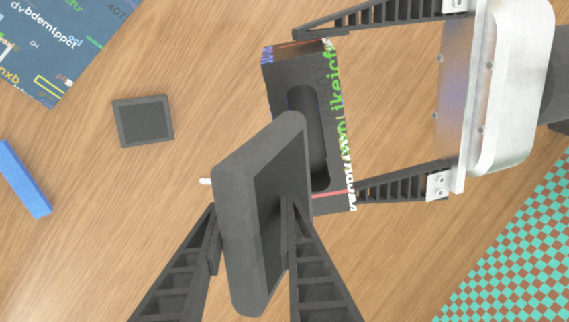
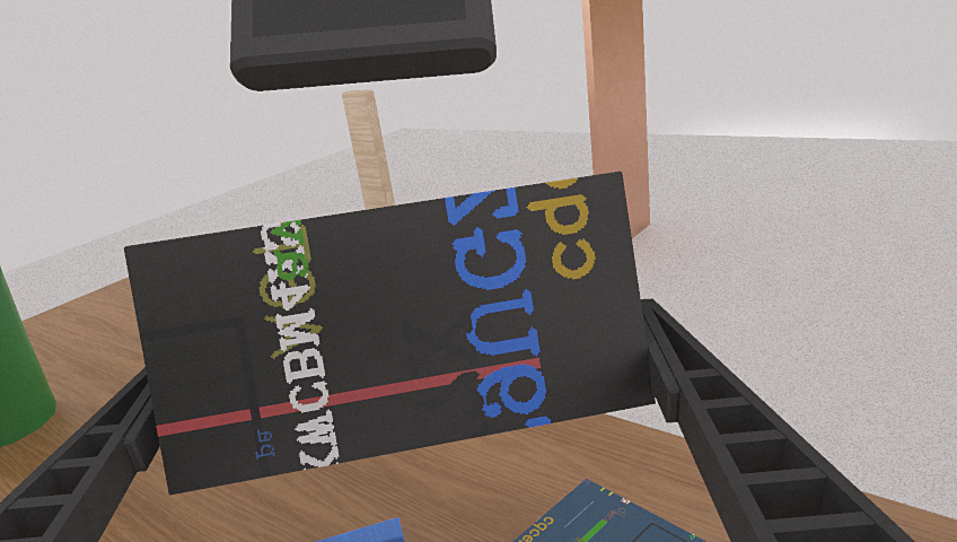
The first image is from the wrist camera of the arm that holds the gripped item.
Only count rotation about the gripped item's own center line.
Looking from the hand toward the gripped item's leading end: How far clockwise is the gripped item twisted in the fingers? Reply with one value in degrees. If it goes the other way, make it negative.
+0.8
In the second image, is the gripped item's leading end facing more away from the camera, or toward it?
Toward
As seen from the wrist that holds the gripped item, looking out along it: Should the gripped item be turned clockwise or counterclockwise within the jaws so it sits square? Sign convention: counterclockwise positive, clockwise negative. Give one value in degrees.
+0.8
